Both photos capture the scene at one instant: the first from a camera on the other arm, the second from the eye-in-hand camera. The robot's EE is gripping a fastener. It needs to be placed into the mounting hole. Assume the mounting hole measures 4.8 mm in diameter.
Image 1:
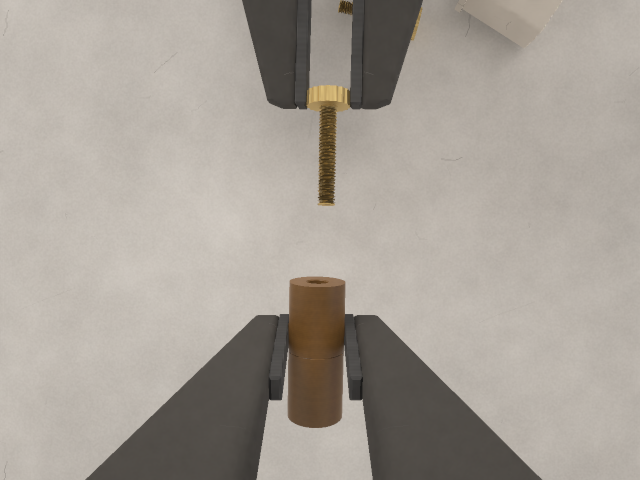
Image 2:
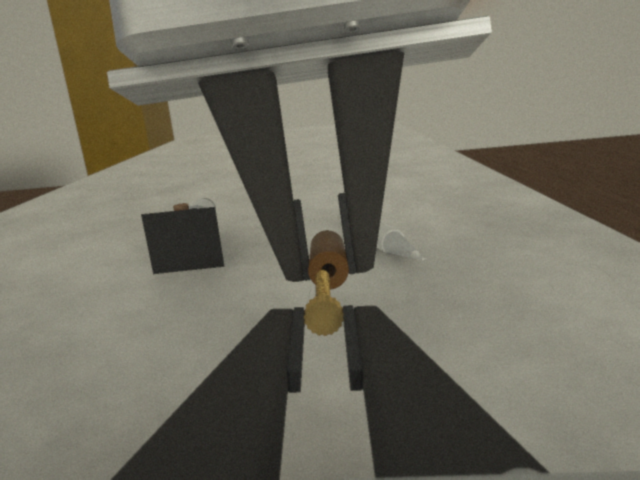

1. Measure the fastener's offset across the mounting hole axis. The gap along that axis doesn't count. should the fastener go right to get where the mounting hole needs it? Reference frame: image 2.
yes
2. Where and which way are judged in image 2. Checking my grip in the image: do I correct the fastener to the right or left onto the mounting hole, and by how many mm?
Right, 2.0 mm
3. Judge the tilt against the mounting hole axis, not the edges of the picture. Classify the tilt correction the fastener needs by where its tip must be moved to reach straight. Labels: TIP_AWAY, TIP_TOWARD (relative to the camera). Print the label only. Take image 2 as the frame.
TIP_AWAY
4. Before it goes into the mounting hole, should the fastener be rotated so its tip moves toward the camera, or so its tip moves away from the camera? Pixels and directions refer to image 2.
It should be rotated so its tip moves away from the camera.
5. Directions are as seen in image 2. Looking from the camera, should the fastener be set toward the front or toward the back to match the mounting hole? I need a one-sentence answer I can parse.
It should be set toward the back.
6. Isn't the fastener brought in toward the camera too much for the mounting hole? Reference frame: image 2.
Yes
